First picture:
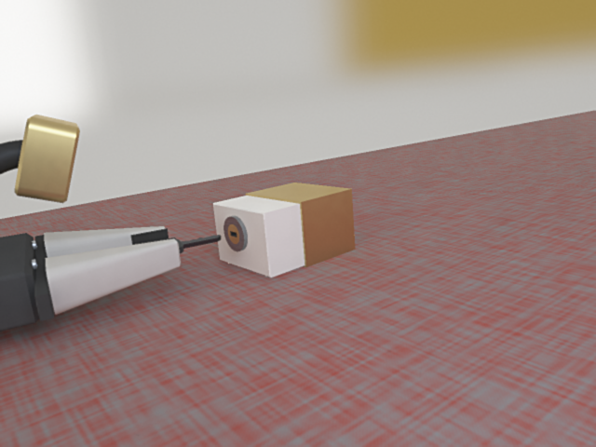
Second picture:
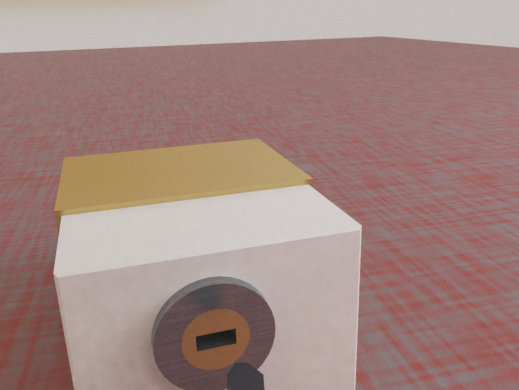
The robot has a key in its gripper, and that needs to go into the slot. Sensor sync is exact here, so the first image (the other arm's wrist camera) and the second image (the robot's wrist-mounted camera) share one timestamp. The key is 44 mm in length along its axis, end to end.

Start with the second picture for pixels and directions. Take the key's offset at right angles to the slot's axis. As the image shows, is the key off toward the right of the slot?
Yes
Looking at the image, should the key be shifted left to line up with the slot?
Yes
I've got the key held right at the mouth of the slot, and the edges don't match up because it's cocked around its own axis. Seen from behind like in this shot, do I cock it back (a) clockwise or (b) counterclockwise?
b
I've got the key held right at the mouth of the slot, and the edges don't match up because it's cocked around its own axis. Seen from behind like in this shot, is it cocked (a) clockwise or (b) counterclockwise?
a
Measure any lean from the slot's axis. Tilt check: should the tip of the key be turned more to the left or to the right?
left
